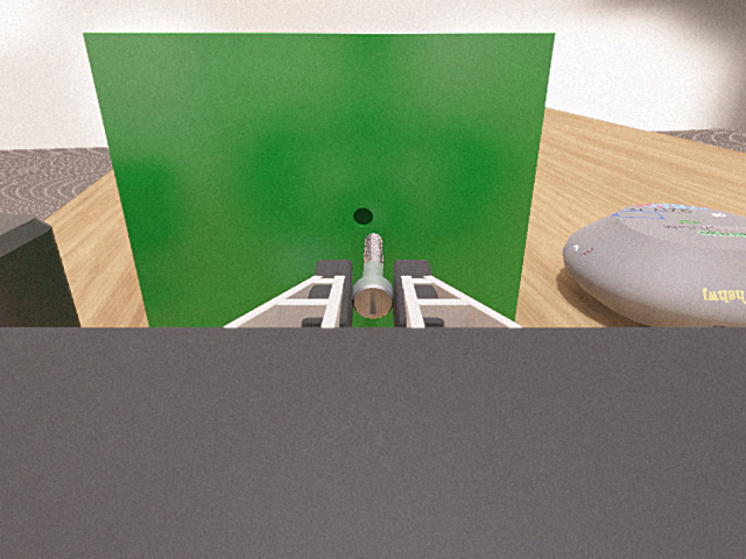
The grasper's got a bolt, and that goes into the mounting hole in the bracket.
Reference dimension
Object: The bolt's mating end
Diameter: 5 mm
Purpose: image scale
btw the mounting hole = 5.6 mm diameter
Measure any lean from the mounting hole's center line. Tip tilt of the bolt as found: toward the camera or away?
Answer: As found, the tip is tilted 8° toward the camera.
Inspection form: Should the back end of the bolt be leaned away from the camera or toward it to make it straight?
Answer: The back end should be leaned 8° toward the camera.
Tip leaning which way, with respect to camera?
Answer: Toward the camera.
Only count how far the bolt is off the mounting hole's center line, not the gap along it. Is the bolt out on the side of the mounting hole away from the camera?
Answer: Yes
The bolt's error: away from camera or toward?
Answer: Away from the camera.
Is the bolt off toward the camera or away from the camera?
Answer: away from the camera
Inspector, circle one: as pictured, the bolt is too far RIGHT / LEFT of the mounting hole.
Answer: Right
